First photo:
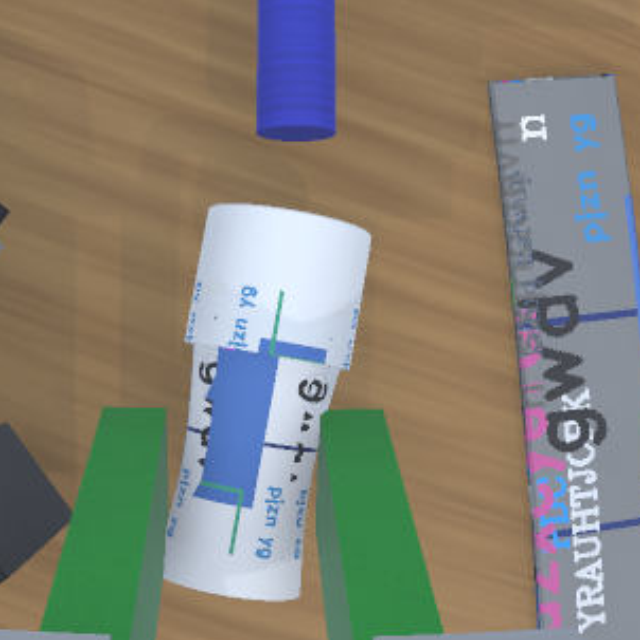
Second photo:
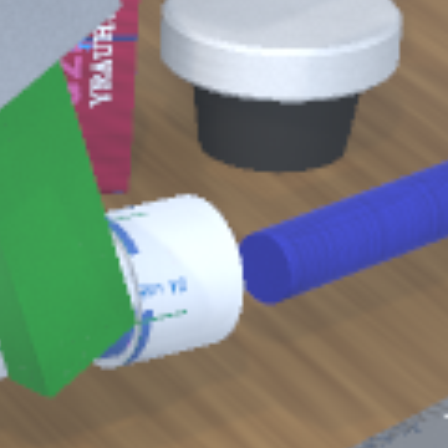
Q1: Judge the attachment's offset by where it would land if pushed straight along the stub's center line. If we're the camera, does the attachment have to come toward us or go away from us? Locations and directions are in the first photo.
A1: away from us
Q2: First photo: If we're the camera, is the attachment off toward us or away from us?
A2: toward us
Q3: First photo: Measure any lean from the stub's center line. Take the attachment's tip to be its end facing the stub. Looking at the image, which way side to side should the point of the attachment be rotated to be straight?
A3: Left
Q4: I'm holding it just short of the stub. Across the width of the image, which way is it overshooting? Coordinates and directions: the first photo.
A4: To the left.
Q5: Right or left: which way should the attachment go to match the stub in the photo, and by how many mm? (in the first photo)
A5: Right, 1 mm
